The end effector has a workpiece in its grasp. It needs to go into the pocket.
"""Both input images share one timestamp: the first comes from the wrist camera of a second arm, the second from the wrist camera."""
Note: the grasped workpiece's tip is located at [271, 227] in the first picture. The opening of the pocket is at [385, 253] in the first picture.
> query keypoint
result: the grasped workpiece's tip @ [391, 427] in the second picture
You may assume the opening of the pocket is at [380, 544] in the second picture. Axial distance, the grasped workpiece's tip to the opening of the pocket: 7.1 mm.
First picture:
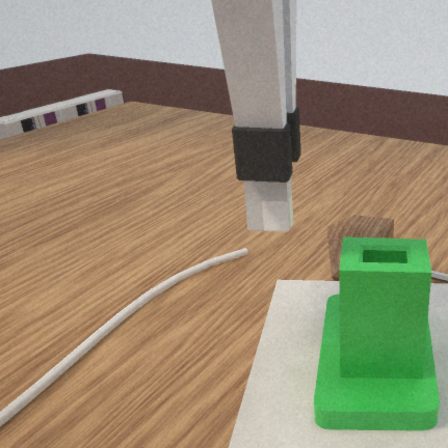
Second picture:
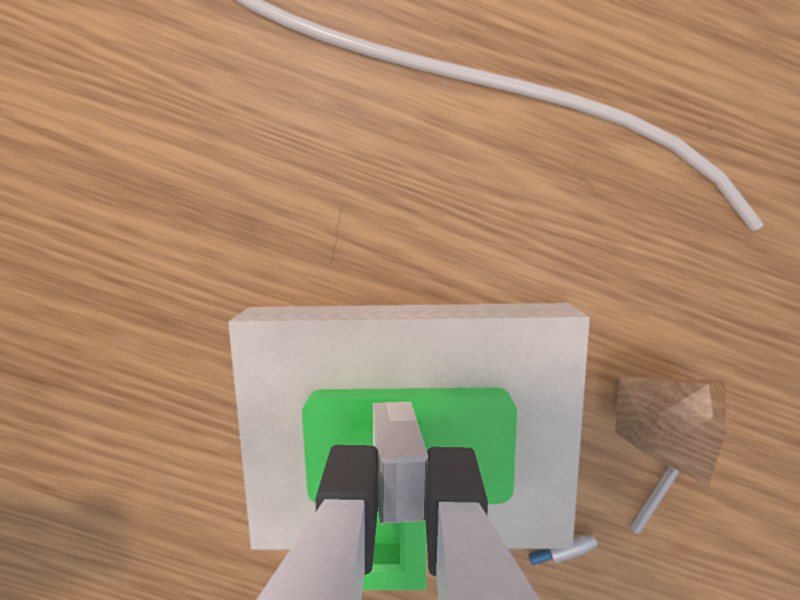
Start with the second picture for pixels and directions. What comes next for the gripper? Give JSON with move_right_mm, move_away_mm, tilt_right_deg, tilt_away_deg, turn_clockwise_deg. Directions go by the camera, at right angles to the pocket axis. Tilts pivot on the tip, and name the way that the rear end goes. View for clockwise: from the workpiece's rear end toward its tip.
{"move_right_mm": -0.7, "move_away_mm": 41.8, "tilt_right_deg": -7, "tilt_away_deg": 1, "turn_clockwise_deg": -2}
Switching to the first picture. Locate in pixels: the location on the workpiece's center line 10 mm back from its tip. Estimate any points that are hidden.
[269, 200]
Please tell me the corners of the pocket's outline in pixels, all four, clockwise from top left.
[363, 246], [406, 247], [408, 261], [362, 260]
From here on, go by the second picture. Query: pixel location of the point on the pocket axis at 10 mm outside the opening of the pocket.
[378, 571]
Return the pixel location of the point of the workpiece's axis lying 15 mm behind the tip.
[397, 458]
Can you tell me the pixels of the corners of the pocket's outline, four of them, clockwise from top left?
[360, 520], [399, 520], [400, 568], [362, 568]
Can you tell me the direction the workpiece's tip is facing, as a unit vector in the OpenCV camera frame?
[-0.11, -0.20, 0.97]
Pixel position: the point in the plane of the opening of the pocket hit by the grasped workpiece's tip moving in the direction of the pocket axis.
[392, 415]
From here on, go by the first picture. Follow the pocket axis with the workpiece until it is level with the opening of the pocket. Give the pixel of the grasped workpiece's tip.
[272, 245]
